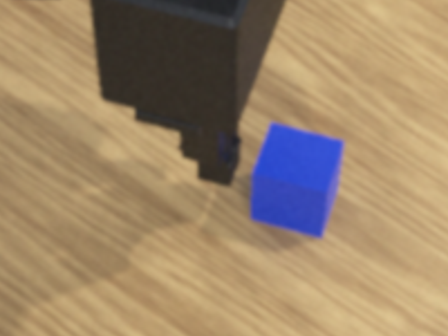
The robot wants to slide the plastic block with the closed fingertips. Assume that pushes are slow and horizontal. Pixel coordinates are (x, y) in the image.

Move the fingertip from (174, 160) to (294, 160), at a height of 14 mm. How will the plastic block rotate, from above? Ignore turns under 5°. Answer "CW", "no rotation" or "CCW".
CW
